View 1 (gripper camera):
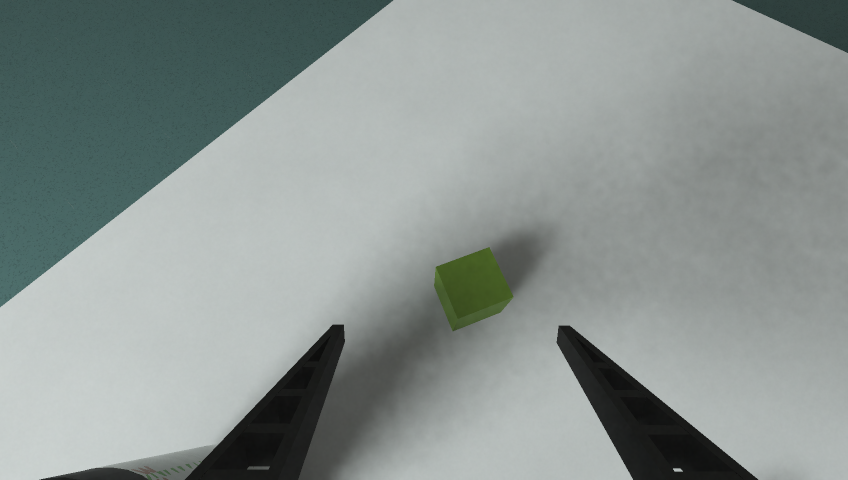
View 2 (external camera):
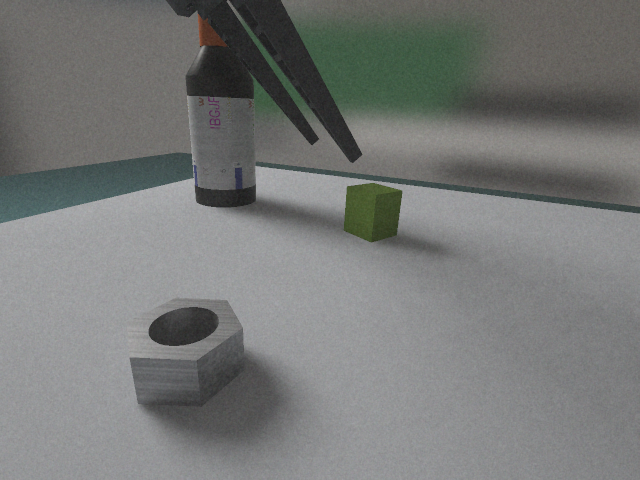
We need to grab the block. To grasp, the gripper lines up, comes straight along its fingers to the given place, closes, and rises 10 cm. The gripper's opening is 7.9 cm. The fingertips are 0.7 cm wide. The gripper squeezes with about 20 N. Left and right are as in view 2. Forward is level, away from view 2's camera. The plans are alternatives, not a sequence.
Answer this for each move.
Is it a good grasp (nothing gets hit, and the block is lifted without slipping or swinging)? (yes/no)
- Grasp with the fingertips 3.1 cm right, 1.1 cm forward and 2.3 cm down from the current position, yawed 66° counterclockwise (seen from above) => no
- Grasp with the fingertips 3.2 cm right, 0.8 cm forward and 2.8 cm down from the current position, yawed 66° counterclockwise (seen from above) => no
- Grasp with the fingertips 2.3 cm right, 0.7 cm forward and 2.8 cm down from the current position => yes
